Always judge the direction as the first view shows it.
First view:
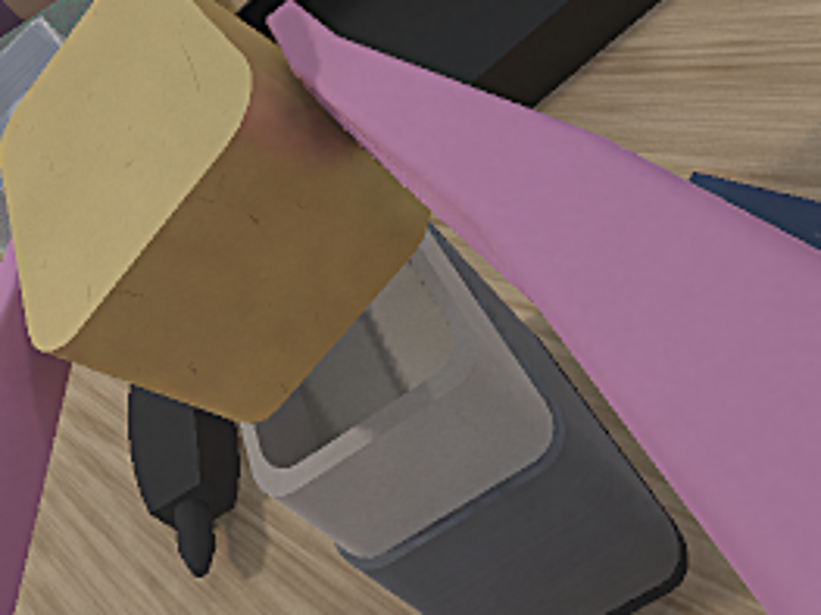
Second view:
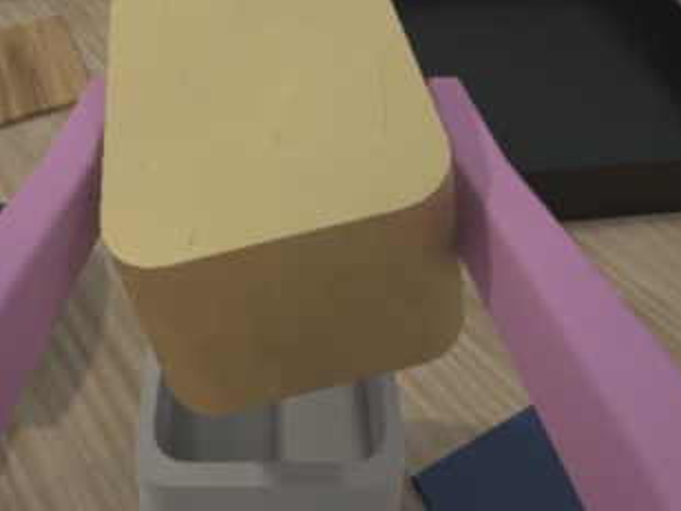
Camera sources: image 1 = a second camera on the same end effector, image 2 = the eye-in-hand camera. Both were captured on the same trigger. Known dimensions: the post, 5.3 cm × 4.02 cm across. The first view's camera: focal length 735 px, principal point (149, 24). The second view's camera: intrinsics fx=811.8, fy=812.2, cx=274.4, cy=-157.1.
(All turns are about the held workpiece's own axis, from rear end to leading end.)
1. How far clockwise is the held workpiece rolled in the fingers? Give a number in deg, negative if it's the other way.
-8
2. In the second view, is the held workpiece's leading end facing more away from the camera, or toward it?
away
